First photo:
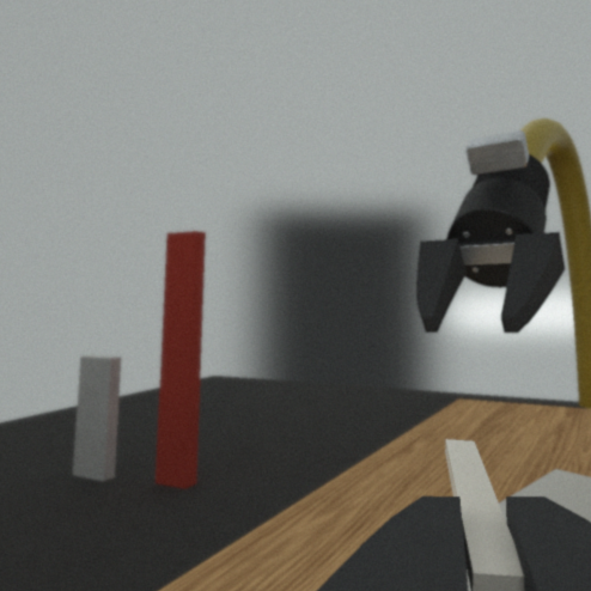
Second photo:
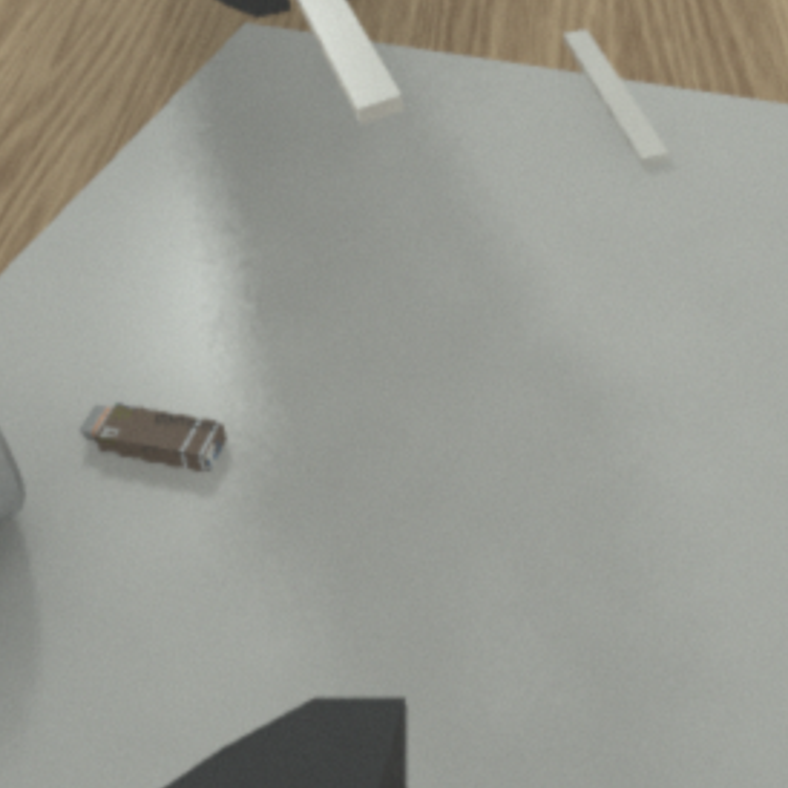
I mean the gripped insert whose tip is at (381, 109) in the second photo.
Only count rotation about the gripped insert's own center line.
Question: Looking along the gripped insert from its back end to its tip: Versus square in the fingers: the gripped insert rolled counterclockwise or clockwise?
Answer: Clockwise
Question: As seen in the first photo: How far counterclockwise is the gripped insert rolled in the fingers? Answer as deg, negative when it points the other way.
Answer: -5
